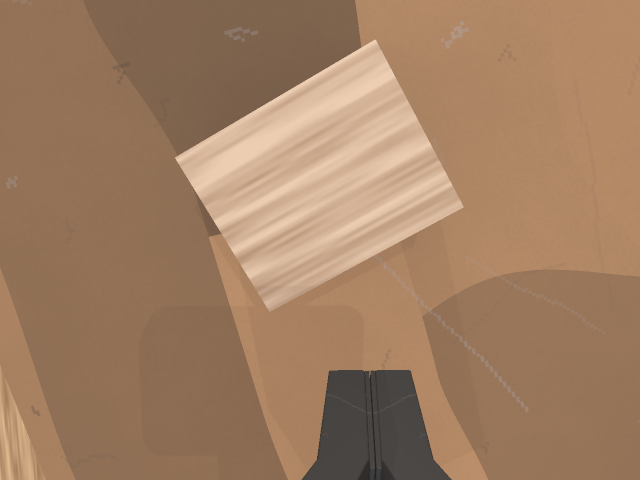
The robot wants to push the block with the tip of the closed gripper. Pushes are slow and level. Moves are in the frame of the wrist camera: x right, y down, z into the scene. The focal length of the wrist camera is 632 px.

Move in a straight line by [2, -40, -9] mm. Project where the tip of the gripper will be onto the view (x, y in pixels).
[381, 193]

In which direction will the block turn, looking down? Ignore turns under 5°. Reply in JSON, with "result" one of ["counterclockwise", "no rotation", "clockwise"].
{"result": "counterclockwise"}

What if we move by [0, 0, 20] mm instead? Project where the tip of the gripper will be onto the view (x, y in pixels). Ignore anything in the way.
[362, 373]
